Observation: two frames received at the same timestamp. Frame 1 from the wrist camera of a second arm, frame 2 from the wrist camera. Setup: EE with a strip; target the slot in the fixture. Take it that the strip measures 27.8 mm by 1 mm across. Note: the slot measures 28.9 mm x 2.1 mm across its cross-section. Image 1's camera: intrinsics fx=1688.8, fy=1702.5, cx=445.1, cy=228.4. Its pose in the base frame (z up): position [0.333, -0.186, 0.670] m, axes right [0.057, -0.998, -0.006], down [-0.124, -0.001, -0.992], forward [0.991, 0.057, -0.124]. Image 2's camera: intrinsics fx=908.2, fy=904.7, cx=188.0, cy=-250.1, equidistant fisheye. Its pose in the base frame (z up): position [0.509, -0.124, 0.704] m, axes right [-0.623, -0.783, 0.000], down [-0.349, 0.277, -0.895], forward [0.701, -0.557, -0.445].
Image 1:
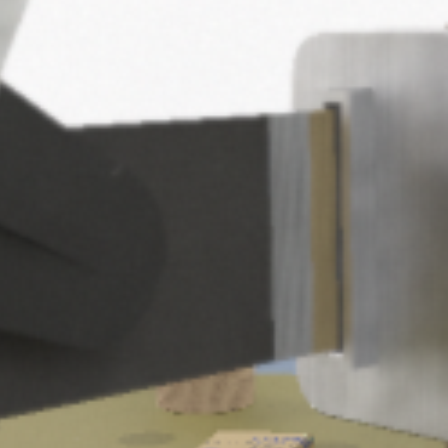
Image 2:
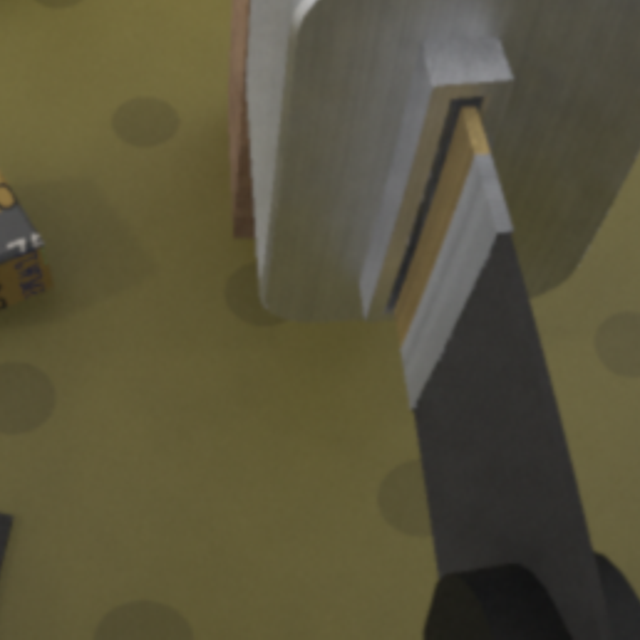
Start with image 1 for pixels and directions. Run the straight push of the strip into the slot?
Yes. It's lined up and straight, so slide it straight in.
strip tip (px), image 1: (333, 230)
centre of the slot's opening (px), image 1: (334, 230)
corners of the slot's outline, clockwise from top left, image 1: (325, 104), (338, 104), (342, 354), (329, 352)
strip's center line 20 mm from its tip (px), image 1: (199, 248)
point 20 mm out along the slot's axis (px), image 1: (200, 248)
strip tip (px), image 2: (430, 225)
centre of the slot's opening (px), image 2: (430, 223)
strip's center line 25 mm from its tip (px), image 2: (493, 534)
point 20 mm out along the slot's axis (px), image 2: (480, 464)
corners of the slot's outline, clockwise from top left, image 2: (454, 101), (485, 98), (410, 310), (386, 312)
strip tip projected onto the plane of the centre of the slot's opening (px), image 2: (430, 223)
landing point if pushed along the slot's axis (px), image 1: (334, 230)

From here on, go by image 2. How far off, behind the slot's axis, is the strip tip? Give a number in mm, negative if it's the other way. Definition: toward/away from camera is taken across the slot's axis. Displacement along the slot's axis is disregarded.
0

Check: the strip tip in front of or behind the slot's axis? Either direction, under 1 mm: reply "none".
none

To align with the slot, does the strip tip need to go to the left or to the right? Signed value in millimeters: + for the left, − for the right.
0
